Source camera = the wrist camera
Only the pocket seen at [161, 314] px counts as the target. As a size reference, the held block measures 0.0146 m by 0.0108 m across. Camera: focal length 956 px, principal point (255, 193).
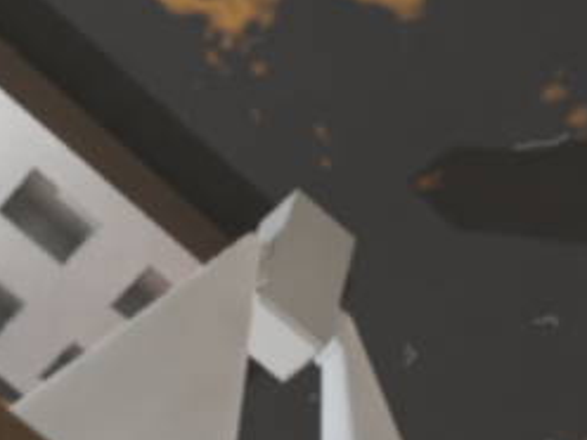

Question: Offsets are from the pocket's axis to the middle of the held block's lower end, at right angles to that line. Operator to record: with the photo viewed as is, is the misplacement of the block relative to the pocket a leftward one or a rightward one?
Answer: Rightward
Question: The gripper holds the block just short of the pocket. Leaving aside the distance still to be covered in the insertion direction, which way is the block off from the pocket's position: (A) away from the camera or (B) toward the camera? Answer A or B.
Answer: B
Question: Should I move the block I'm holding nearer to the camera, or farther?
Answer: I should move it farther.
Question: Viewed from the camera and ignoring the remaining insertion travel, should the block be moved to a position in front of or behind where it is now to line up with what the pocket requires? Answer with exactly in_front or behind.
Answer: behind
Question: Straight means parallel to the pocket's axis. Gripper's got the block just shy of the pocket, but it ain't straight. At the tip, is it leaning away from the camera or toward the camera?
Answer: Toward
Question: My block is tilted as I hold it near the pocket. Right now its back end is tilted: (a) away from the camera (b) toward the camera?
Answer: a
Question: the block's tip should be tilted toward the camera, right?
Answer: no
